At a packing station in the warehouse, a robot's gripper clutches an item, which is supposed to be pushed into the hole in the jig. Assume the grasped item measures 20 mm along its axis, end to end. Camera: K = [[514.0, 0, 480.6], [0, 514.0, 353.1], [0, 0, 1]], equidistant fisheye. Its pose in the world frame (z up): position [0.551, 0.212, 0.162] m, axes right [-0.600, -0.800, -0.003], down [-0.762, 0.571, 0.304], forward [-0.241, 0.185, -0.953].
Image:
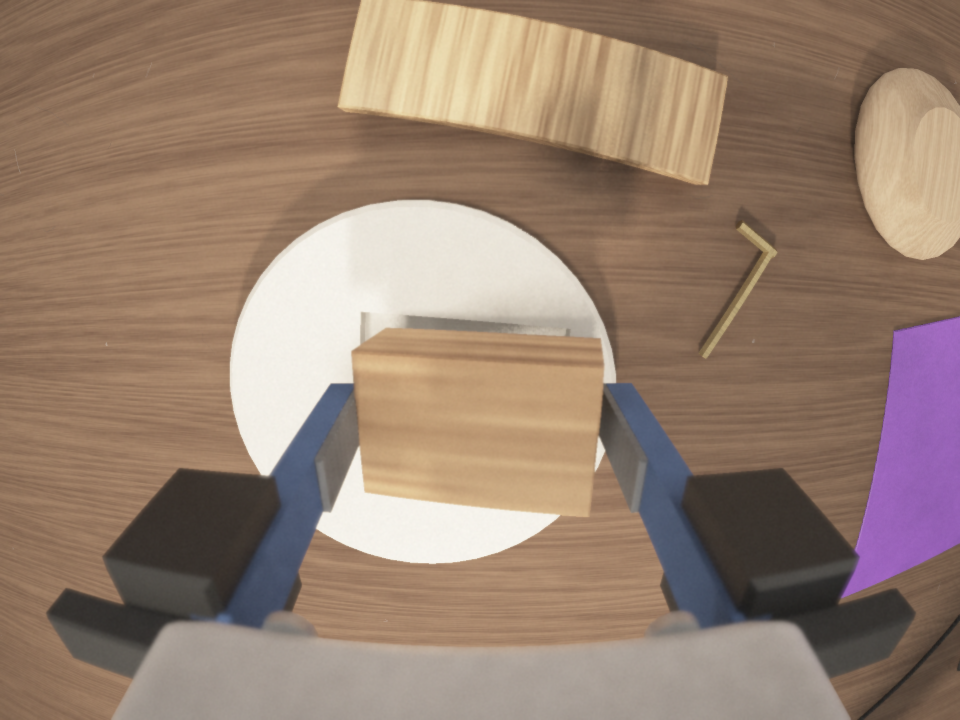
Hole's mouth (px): (460, 388)
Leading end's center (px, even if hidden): (489, 400)
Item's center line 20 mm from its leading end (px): (471, 437)
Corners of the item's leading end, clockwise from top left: (388, 328), (598, 339), (588, 468), (395, 451)
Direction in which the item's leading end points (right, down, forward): [0.19, -0.28, 0.94]
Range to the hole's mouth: 13.0 cm
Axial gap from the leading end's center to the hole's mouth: 11 mm
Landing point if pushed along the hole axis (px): (489, 383)
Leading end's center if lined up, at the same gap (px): (458, 405)

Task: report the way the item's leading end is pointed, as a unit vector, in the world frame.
[-0.12, -0.14, -0.98]

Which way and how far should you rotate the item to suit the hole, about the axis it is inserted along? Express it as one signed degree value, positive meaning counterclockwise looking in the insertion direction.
-5°

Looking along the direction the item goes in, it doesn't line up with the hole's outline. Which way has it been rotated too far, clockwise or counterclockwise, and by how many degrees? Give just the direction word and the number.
counterclockwise 5

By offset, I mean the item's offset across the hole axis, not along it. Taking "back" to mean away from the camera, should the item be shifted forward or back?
back

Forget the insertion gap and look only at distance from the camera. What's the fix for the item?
Move it away from the camera.

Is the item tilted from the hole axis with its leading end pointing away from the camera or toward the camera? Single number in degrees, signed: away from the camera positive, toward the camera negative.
0

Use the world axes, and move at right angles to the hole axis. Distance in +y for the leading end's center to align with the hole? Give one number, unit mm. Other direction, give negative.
7

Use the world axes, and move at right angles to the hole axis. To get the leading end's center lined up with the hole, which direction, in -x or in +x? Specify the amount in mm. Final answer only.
+x, 3 mm

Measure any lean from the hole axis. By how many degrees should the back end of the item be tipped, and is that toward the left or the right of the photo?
11°, toward the right.

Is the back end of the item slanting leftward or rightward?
It slants leftward.
